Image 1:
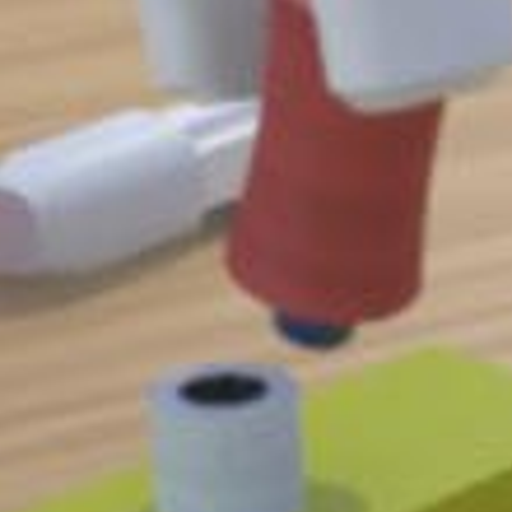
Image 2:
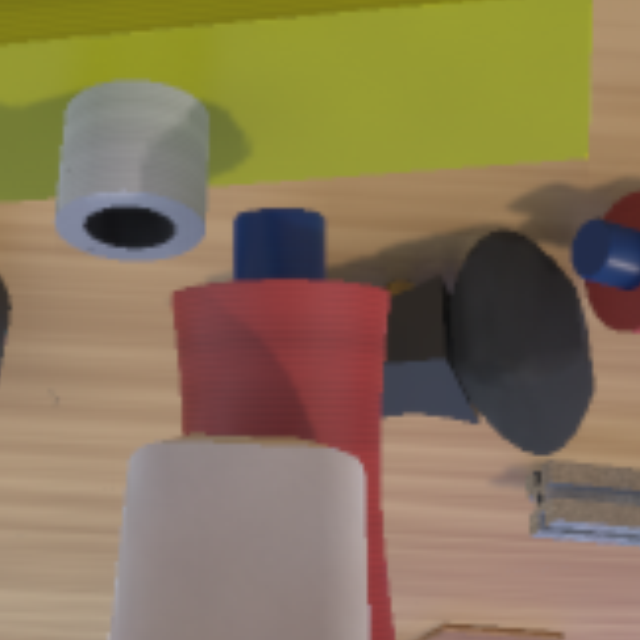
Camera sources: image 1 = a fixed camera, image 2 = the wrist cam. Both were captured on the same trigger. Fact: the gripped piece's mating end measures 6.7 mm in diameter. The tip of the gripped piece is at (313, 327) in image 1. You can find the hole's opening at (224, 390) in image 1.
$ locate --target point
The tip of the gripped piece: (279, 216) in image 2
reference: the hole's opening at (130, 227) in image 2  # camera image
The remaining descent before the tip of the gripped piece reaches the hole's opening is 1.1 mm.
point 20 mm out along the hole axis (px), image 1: (209, 142)
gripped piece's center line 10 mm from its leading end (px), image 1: (331, 223)
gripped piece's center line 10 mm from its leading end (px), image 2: (280, 353)
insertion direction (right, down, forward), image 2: [0.02, -0.84, 0.55]
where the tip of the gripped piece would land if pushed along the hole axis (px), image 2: (279, 203)
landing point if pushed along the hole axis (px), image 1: (313, 340)
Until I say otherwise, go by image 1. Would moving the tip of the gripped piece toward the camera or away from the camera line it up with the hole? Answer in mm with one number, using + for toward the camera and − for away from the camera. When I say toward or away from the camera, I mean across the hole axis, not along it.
9.8
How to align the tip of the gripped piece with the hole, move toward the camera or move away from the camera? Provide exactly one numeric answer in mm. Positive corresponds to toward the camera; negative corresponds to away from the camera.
9.8
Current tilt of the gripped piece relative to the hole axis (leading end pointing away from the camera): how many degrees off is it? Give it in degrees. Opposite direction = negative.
13.7
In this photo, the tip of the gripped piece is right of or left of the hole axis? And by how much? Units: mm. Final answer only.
right, 7.2 mm
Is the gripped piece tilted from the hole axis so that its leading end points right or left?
left
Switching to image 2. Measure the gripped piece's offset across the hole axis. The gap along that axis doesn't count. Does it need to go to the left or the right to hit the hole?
left
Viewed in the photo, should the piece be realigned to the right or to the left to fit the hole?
Left
